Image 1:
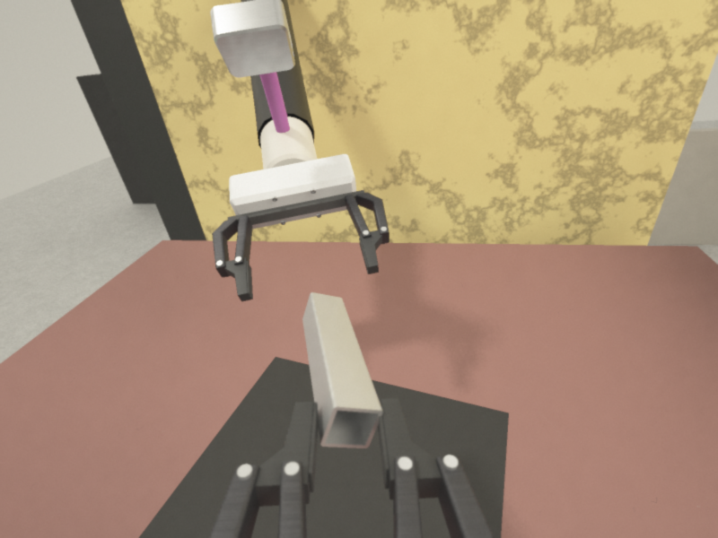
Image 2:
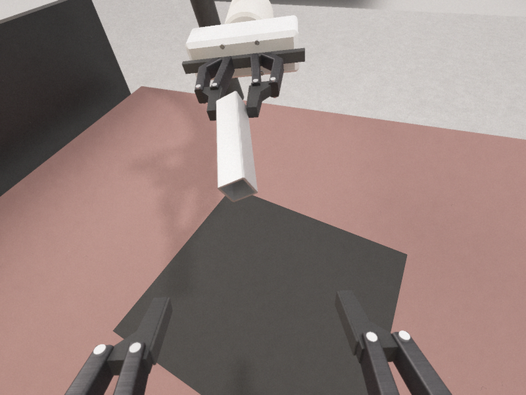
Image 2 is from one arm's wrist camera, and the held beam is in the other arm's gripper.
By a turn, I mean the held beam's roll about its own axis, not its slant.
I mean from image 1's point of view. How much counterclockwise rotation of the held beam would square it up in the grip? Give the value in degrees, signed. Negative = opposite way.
18
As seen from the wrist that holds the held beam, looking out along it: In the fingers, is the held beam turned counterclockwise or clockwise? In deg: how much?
18 degrees clockwise
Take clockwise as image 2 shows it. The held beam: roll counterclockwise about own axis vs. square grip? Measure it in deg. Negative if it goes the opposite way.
18
